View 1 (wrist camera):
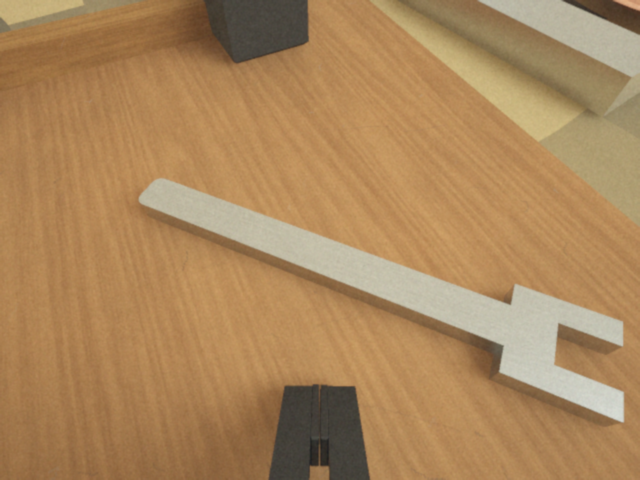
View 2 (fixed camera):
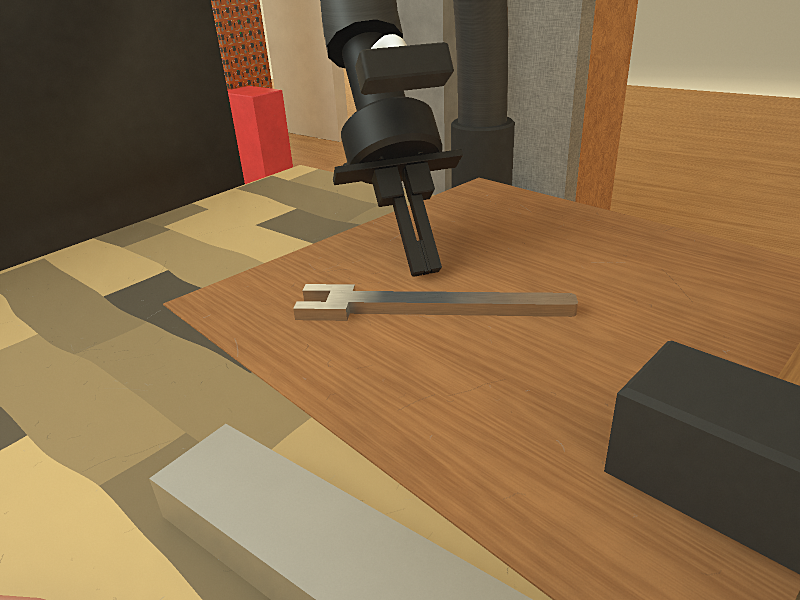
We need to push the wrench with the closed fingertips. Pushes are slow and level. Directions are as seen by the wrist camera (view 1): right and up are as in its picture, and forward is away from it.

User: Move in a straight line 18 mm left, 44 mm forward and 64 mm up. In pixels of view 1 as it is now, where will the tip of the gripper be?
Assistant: (281, 217)

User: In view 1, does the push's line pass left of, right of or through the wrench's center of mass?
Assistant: Left of it

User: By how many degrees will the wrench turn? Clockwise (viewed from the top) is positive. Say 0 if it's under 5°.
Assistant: 16

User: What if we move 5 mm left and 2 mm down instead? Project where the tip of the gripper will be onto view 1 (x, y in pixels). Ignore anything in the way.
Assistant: (304, 401)
